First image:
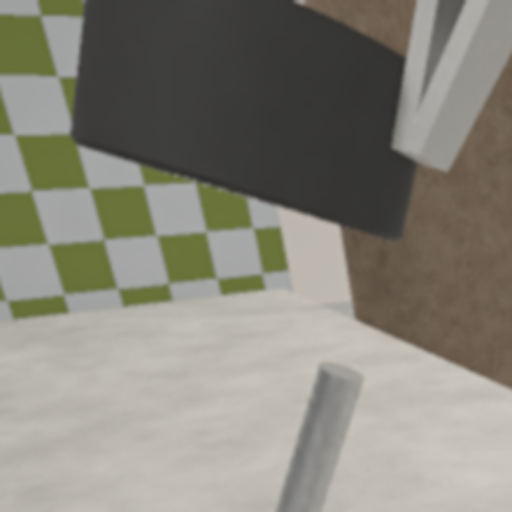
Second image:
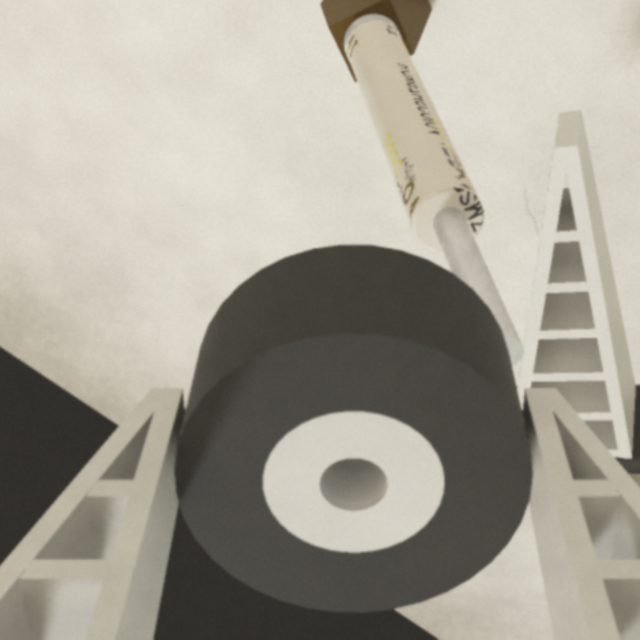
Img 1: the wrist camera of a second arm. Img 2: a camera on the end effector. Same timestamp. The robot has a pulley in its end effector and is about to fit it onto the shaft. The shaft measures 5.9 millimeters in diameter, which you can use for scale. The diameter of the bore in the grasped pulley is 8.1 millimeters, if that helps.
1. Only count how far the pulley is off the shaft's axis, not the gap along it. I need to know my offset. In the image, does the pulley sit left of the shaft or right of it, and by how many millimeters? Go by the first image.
Left of it, 17 mm
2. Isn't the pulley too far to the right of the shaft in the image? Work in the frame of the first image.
No
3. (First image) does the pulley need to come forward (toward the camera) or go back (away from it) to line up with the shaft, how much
forward, 21 mm
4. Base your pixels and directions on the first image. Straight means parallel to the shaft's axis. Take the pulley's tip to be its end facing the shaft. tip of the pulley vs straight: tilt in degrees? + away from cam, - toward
-8°
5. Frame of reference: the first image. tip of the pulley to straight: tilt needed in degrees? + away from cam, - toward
+8°
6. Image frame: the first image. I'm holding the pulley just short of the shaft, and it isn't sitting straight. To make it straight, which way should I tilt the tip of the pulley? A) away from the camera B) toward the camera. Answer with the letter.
A
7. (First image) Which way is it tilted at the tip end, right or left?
right
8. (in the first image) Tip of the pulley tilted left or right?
Right
